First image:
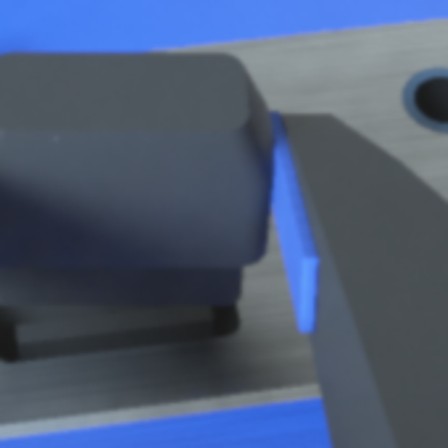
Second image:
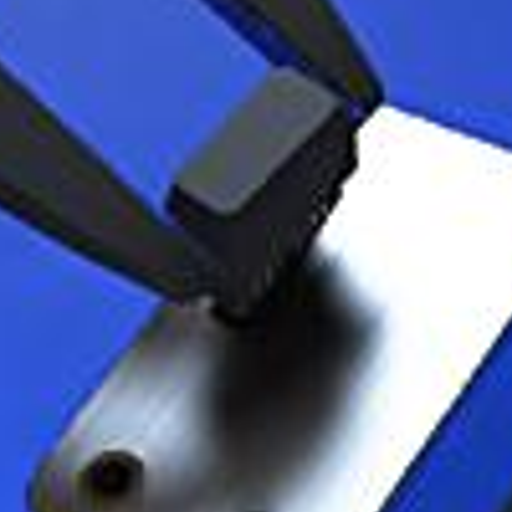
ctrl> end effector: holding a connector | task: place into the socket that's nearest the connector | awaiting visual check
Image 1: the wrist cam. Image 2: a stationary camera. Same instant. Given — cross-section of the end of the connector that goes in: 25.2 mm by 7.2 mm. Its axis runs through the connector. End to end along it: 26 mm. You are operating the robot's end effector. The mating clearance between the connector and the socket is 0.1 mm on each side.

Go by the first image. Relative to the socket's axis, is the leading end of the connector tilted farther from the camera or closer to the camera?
closer
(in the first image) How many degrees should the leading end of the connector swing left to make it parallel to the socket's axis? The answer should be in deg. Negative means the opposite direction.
0
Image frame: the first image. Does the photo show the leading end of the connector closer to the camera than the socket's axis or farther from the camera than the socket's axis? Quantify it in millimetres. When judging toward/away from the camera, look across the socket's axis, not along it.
1.4 mm farther
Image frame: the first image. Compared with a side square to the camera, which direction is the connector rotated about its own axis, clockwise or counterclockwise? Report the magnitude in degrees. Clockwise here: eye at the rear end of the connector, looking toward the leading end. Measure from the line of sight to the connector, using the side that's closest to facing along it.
0°
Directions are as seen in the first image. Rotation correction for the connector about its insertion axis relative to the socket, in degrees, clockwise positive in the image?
-8
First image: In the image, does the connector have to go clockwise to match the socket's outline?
No.
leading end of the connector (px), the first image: (115, 279)
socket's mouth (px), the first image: (114, 318)
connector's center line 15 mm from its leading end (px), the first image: (115, 173)
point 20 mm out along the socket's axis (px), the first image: (114, 203)
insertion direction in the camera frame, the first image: [0.00, 0.63, 0.77]
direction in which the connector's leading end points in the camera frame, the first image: [0.00, 0.74, 0.68]
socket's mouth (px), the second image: (273, 258)
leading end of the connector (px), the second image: (273, 241)
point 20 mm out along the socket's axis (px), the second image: (245, 171)
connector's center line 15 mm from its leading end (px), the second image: (263, 182)
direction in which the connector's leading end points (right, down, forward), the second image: [0.11, 0.51, 0.85]
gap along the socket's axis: 5.1 mm
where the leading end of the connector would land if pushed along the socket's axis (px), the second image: (280, 262)
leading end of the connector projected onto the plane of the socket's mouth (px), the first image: (115, 306)
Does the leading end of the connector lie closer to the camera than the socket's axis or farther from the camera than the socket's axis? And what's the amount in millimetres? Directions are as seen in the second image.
1.2 mm closer
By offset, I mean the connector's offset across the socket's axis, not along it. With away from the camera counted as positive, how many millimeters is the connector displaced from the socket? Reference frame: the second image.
-1.2 mm
